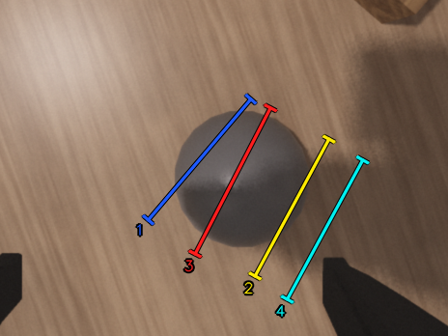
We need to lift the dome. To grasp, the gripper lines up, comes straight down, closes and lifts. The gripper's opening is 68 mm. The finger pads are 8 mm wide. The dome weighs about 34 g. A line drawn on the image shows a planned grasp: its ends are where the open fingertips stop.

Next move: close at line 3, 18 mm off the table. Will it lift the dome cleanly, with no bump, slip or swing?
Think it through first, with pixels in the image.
Open fingertips: [195, 253] and [270, 107]
Way in: clear.
The fingers overlap it by 12 mm from their tips.
They meet a corner or a slope.
That's too steep for friction to hold.
Answer: No
